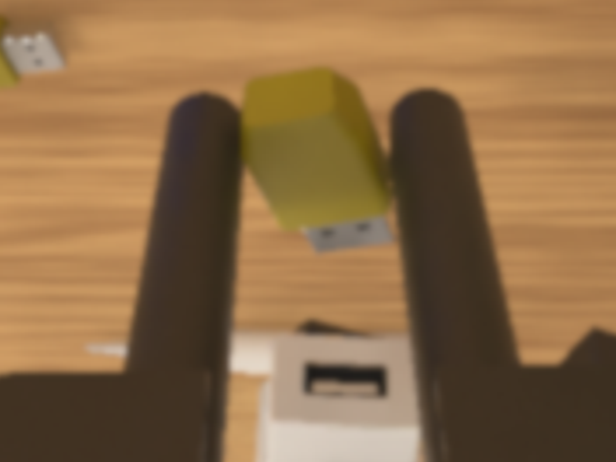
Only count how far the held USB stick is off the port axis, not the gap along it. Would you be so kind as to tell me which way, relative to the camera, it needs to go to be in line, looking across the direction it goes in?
Toward the camera

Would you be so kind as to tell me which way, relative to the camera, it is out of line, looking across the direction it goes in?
Away from the camera

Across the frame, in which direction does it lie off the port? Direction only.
left

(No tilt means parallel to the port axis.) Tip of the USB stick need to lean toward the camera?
Yes

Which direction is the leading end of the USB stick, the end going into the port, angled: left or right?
right

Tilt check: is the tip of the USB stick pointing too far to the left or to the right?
right
